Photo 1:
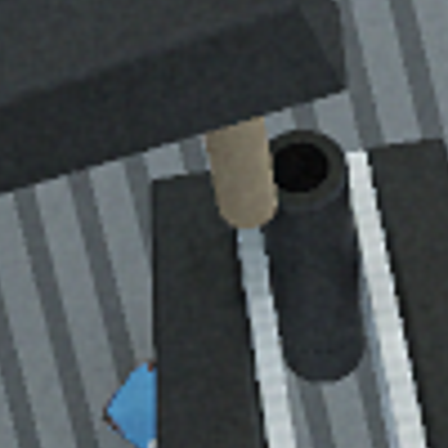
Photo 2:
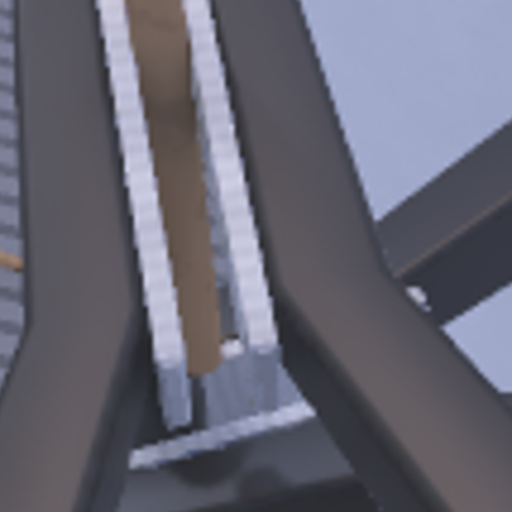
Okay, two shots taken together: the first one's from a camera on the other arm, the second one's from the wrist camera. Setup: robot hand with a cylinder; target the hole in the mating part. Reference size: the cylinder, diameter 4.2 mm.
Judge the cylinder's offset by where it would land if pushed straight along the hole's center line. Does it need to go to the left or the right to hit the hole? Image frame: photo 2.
left
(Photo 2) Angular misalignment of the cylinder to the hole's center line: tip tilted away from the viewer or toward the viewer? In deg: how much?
0°
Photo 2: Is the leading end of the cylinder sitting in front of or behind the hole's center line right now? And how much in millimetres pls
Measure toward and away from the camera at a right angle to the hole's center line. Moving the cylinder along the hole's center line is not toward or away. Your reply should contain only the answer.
In front, 3.8 mm
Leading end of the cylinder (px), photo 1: (247, 203)
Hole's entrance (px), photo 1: (299, 167)
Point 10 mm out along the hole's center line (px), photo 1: (289, 90)
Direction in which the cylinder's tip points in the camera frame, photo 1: [0.13, 0.52, 0.85]
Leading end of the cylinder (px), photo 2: (198, 356)
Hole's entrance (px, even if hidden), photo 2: (156, 335)
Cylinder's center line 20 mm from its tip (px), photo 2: (177, 182)
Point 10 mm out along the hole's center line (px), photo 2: (144, 253)
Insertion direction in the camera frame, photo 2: [0.14, 0.79, 0.60]
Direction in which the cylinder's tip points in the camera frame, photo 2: [0.14, 0.79, 0.60]
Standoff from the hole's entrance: 1.0 mm
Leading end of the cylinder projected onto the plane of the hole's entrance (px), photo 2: (199, 363)
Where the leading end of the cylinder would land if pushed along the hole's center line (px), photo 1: (248, 210)
